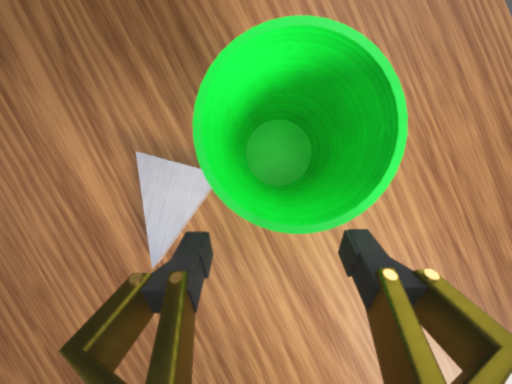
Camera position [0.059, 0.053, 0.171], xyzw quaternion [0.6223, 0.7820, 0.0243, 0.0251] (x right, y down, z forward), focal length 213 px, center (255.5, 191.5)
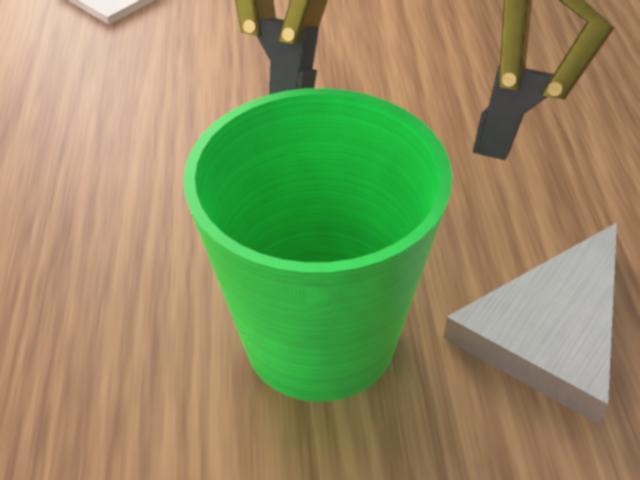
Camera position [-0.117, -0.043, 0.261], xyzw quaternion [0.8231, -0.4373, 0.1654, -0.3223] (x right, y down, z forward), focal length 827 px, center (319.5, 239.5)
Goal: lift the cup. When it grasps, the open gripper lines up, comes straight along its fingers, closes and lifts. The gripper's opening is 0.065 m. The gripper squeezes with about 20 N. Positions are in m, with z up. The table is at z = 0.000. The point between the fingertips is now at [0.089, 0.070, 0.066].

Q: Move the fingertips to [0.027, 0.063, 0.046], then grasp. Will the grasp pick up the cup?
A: No

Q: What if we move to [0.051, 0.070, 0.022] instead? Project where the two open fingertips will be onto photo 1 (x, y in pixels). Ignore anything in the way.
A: [236, 171] and [330, 169]

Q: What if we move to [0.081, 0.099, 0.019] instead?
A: [267, 221] and [358, 220]

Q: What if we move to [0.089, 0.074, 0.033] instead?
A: [229, 229] and [328, 228]

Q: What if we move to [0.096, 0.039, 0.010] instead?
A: [186, 220] and [271, 219]

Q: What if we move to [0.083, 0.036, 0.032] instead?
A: [174, 208] and [273, 206]

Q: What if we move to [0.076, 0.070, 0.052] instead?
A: [221, 214] and [336, 212]
